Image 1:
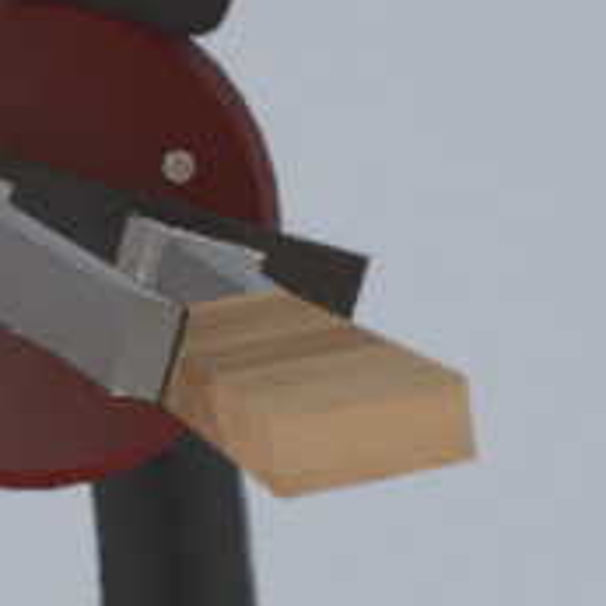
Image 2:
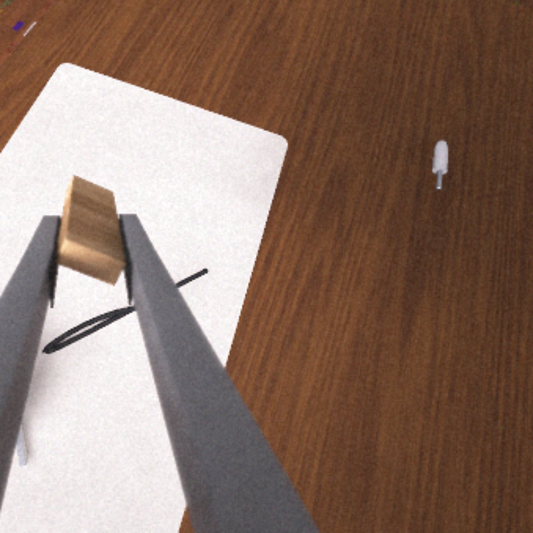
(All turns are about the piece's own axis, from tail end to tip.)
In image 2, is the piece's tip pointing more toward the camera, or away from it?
Away
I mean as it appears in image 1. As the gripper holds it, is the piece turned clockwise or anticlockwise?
Anticlockwise
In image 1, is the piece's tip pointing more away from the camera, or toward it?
Toward
